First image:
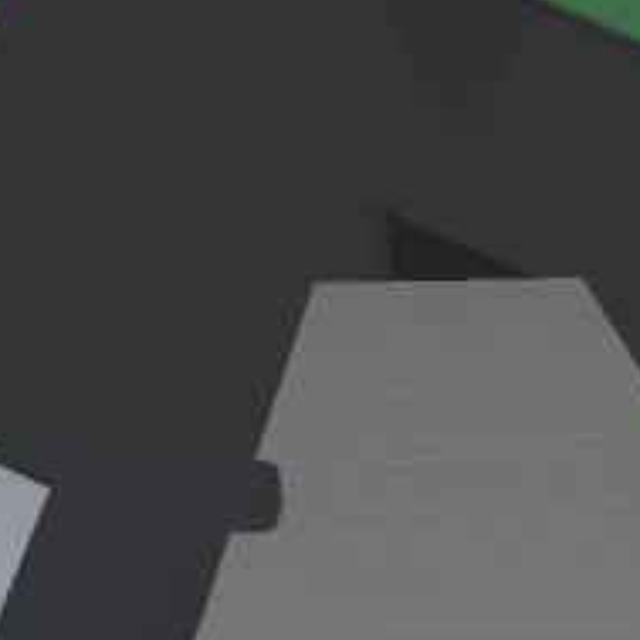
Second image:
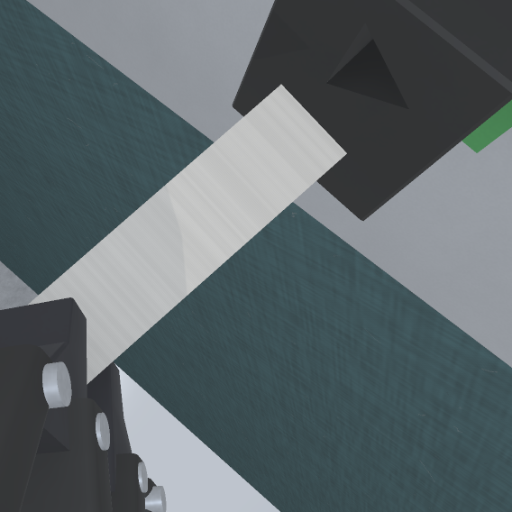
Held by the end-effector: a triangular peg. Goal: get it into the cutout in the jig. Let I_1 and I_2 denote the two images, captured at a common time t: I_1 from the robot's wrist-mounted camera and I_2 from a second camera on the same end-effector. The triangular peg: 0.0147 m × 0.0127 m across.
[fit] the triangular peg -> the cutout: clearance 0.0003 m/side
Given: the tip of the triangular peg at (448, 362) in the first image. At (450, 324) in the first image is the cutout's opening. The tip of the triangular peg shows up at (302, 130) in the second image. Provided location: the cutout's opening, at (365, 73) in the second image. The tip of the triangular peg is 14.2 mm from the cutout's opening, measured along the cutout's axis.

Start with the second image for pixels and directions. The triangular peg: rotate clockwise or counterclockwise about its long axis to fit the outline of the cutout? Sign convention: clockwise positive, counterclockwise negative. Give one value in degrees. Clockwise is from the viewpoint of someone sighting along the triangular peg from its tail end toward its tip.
24
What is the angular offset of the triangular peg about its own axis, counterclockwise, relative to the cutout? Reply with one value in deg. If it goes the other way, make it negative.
24
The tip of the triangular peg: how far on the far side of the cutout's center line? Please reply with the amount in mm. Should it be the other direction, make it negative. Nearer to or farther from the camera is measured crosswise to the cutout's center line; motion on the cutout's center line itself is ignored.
0
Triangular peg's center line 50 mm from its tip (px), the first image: (475, 590)
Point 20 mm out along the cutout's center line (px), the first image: (445, 386)
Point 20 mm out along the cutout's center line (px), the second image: (278, 155)
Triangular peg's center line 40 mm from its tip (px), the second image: (117, 293)
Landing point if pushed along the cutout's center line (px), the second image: (364, 72)
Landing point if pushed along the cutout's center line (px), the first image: (451, 319)
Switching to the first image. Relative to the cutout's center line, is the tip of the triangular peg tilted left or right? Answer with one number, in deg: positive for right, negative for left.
-2
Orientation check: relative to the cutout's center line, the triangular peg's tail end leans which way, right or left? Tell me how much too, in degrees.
Right, 2°
